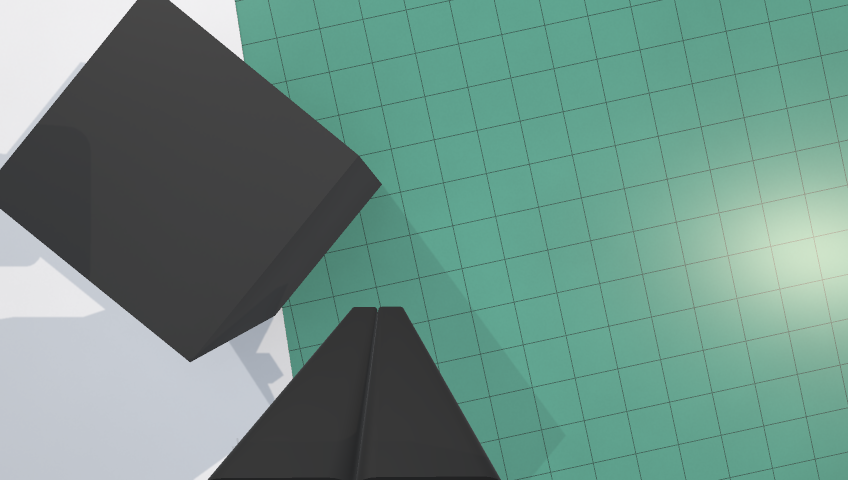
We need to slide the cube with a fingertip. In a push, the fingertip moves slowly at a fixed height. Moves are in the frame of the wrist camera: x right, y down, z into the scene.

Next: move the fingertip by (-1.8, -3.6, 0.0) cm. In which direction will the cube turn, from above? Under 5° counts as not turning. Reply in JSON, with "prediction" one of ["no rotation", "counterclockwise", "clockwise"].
{"prediction": "counterclockwise"}
